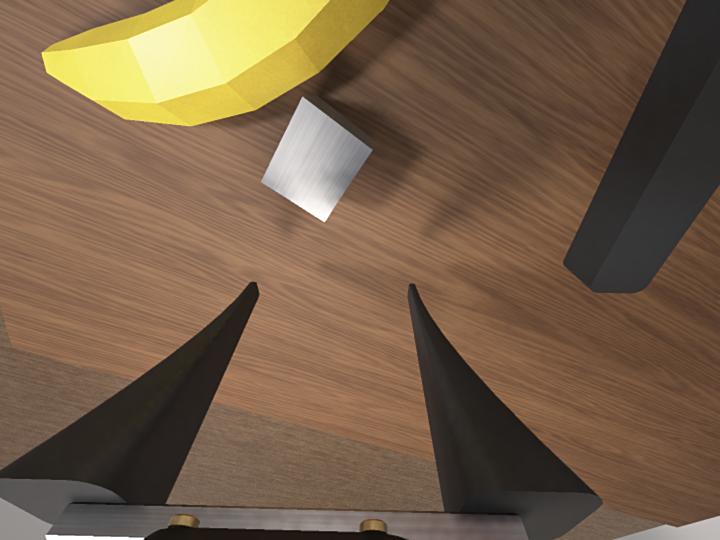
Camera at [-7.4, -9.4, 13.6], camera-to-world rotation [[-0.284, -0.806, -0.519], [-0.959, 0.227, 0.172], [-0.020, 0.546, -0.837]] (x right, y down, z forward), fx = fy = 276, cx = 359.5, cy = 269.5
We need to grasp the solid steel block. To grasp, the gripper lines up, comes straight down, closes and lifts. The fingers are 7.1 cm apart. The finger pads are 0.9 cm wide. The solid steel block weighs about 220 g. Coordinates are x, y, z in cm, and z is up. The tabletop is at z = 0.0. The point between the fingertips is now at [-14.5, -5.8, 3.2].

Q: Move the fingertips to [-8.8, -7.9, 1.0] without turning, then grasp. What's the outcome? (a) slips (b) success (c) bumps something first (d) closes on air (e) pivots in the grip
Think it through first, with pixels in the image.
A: Open fingertips: [255, 141] and [424, 142]
Their height above the table: 1.0 cm
Way in: clear.
The fingers overlap it by 2.0 cm from their tips.
Width at the pads: 3.5 cm
Once gripped, the pads press on it about 10° from head-on.
Weight: about 220 g
Center of mass: [320, 158], 0.7 cm horizontally from the middle of where it's gripped
The pads can hold that.
Answer: b

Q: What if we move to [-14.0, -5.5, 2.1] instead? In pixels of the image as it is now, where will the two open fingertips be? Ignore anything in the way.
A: [256, 268] and [398, 270]

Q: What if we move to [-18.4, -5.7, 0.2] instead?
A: [302, 305] and [413, 307]

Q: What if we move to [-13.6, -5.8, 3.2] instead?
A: [249, 273] and [404, 274]

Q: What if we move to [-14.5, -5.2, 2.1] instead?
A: [255, 277] and [394, 279]

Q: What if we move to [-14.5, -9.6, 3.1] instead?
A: [334, 268] and [491, 269]

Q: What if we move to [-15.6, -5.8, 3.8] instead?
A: [265, 312] and [414, 315]
